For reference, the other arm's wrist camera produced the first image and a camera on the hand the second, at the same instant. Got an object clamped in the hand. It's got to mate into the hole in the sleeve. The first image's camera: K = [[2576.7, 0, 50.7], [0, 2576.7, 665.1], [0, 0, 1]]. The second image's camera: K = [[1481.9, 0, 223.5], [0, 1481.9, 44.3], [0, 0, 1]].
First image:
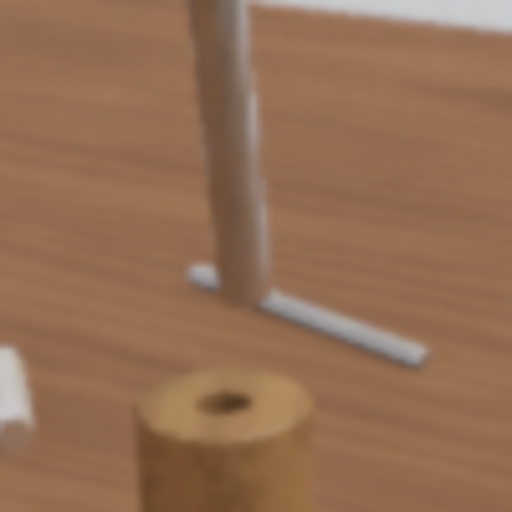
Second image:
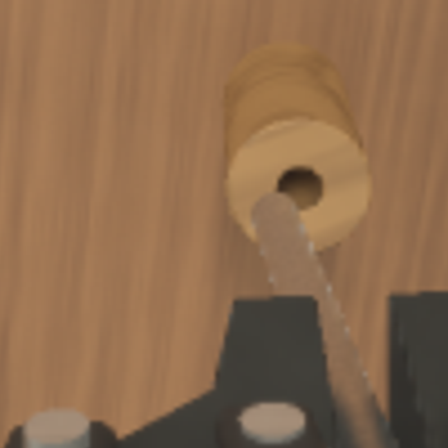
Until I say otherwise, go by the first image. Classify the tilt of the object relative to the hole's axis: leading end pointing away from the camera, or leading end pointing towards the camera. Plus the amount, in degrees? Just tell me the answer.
Away, 5 degrees
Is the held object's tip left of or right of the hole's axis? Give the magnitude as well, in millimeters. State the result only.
Right, 2.7 mm
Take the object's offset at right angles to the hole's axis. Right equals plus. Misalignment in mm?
2.7 mm
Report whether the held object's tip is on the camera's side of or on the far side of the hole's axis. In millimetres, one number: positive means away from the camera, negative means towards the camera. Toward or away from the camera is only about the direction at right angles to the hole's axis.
+2.8
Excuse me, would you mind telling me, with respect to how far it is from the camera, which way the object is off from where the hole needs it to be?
Too far from the camera
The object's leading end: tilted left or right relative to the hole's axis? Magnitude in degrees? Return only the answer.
Right, 4 degrees
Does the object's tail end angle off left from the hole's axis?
Yes
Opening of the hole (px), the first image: (222, 402)
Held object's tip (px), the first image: (245, 294)
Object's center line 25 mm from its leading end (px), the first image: (221, 54)
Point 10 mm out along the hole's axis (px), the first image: (219, 308)
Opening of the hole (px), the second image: (299, 189)
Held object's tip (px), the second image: (273, 214)
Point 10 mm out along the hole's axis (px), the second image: (305, 222)
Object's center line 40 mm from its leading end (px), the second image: (342, 394)
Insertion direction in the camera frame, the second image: [-0.01, -0.28, 0.96]
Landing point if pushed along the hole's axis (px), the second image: (269, 181)
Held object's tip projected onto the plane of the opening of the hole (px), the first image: (248, 390)
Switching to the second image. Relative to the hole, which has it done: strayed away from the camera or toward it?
toward
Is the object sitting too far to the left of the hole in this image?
Yes
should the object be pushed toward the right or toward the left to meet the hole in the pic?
toward the right
